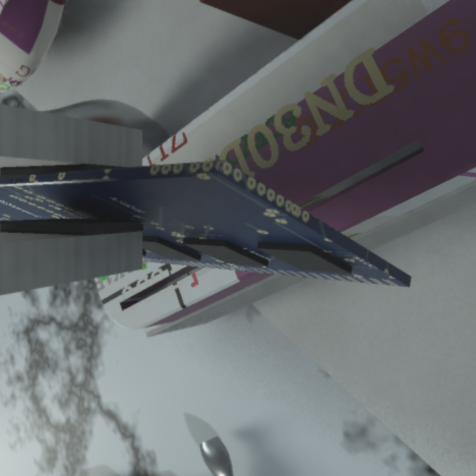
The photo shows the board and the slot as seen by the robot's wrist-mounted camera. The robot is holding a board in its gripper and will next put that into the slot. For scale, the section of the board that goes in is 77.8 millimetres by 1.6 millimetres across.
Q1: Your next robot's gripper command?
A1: Swing the board's back end 19.7 deg down in the image, pivoting on its leading end. Roll it 26.2 deg counterclockwise, as seen from its back end. Move the board 3.6 mm up in the image and 1.6 mm towards the camera. Then slide it straight in.
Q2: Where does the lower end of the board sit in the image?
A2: (208, 263)
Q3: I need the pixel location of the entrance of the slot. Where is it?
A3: (241, 242)
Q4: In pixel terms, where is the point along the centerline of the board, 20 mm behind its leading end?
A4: (134, 232)
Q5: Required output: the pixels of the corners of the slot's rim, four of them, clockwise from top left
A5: (122, 300), (411, 143), (417, 154), (125, 309)
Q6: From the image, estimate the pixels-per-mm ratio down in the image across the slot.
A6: 5.0
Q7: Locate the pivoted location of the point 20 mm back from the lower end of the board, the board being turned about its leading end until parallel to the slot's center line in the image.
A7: (134, 272)
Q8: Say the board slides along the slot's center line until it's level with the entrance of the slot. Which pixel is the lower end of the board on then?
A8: (236, 260)
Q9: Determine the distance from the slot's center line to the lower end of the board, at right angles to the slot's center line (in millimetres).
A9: 4.0
